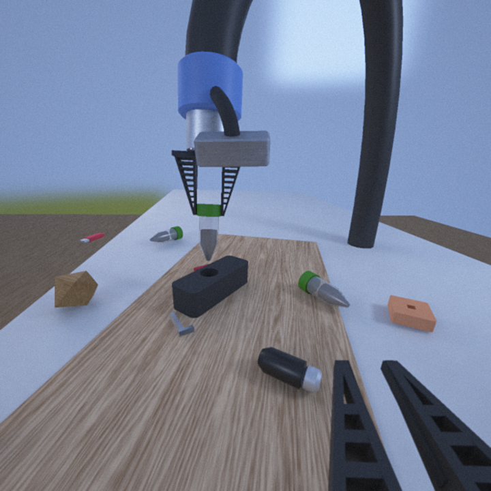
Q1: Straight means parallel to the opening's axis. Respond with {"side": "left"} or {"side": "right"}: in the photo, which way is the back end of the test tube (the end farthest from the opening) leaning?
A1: {"side": "right"}
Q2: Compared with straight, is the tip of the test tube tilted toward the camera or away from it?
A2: The tip is tilted 9° toward the camera.
